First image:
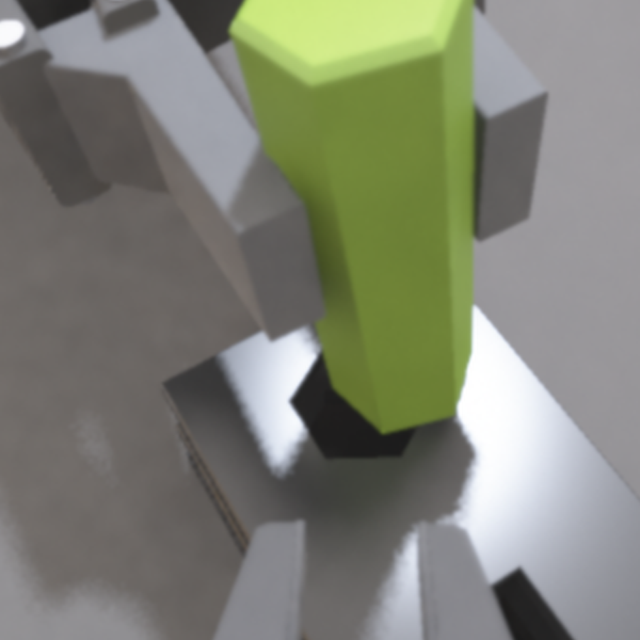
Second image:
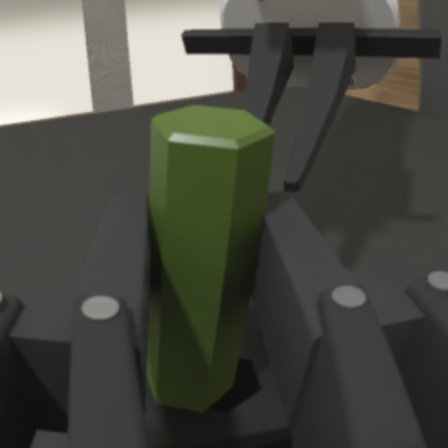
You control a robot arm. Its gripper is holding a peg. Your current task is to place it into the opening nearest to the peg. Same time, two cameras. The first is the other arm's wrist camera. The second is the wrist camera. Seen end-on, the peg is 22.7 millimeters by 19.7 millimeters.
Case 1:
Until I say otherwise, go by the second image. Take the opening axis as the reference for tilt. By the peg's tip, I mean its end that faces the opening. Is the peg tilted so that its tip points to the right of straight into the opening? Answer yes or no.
no

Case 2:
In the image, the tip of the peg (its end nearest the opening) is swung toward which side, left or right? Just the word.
left

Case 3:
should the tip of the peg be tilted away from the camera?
no

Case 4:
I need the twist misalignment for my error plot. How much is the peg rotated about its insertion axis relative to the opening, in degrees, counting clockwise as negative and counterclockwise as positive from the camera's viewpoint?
10°

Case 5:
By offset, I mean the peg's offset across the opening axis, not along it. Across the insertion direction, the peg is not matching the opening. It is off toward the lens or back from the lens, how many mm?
Toward the lens, 0.9 mm.

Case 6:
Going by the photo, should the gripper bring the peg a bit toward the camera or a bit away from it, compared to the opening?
A bit away from the camera, 0.9 mm.

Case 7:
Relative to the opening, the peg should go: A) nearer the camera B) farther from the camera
B

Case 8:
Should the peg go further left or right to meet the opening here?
right

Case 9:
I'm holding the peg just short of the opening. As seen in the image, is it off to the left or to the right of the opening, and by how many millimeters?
To the left, 7.9 mm

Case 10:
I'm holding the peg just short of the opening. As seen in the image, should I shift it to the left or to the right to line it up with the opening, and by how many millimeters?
To the right, 7.9 mm
